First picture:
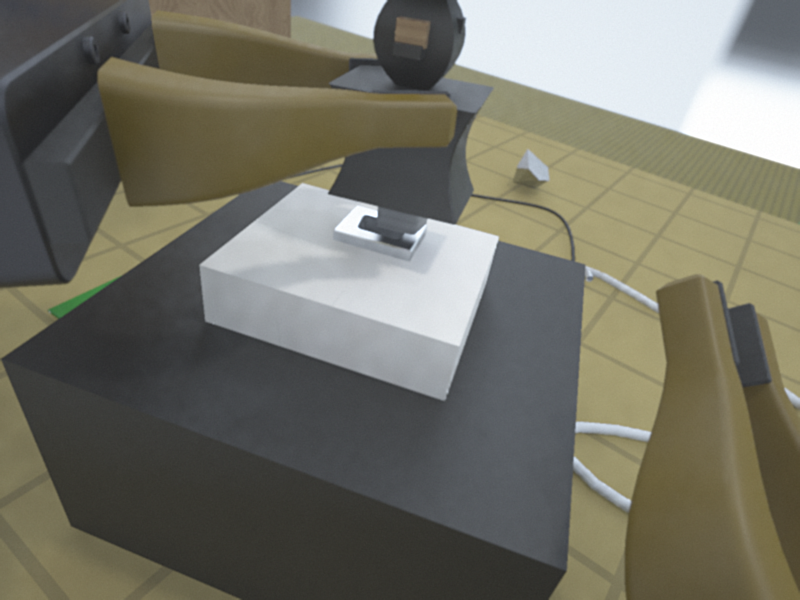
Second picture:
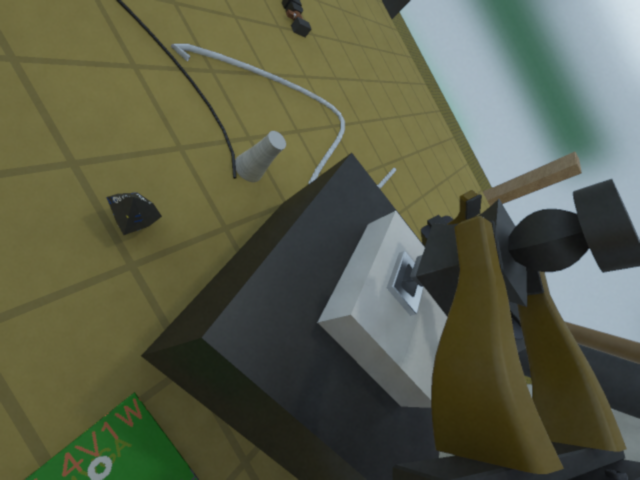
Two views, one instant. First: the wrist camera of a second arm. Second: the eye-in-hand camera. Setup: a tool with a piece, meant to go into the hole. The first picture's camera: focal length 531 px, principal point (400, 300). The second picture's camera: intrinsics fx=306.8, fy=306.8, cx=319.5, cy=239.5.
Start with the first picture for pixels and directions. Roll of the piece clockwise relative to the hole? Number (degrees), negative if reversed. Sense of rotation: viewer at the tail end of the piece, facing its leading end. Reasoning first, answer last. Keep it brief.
Across its leading end, its midline runs from (378, 219) to (421, 230)
Matched to the hole, that would run from (378, 219) to (421, 230)
So it's rolled about 0°
Final answer: 0
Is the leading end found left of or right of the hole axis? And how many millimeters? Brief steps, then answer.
Leading end at (399, 224), hole at (382, 226)
Gap along the axis ≈ 2.7 mm
Pushed straight in, it lands at (398, 232)
Its miss has a component of 17.0 px right
Scale that way ≈ 3.24 px/mm
Offset = 17.0 / 3.24 = 5.2 mm
Final answer: 5.2 mm right
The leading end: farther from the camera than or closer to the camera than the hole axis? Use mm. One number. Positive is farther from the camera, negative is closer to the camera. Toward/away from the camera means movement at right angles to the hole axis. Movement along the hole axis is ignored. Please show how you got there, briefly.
The first picture: leading end at (399, 224), hole at (382, 226)
The second picture: leading end at (418, 272), hole at (410, 281)
Let g be the gap along the axis, d the offset away from the first picture's camera, and s the offset to the right in the first picture
s ≈ 5.2 mm
In the first picture it looks 1.4 mm out along the axis: 0.88 g + 0.48 d - 0.01 s = 1.4
In the second picture it looks 4.7 mm out along the axis: 0.86 g - 0.4 d + 0.31 s = 4.7
Solving: g = 2.7 mm, d = -1.9 mm
Final answer: -1.9
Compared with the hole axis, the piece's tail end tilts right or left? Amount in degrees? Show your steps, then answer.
Leading end at (399, 224)
50 mm back along its center line: (419, 47)
If it were straight, that would be at (426, 47)
The difference has a component of 7.7 px left
At about 4.03 px/mm, that's 7.7 / 4.03 = 1.9 mm
Its tail end leans asin(1.9 / 50) = 2° that way, so its leading end points right
Final answer: 2° left
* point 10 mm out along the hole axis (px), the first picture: (386, 197)
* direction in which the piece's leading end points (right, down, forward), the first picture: [-0.10, 0.79, 0.60]
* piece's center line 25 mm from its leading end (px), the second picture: (470, 259)
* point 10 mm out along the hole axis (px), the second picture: (429, 275)
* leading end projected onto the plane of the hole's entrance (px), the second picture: (413, 273)
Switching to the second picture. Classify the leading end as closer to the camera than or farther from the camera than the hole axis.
farther
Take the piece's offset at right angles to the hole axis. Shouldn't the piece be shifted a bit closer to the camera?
Yes
